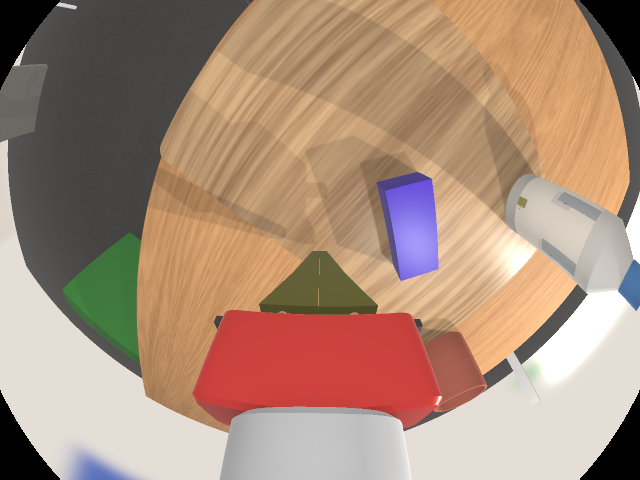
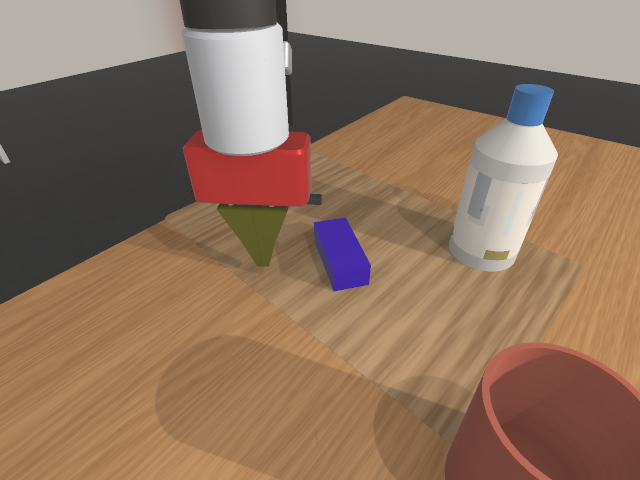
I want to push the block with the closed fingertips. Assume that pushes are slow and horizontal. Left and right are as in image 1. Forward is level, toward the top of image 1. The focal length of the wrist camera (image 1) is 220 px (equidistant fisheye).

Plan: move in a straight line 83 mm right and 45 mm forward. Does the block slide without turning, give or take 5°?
No.
